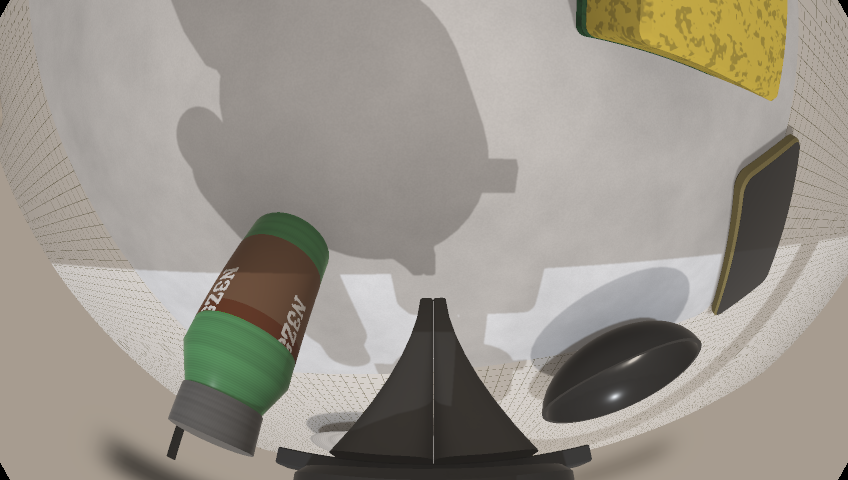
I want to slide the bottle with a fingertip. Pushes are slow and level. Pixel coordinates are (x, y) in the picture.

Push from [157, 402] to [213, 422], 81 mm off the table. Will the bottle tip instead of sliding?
Yes
